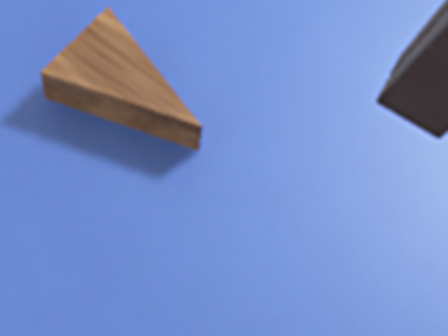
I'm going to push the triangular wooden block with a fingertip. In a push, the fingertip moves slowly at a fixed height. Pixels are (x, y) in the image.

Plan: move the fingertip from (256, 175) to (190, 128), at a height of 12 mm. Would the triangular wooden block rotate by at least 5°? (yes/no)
no

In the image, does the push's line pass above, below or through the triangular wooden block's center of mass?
Through it

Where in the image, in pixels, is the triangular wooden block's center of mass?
(116, 80)

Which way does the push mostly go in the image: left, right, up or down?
left
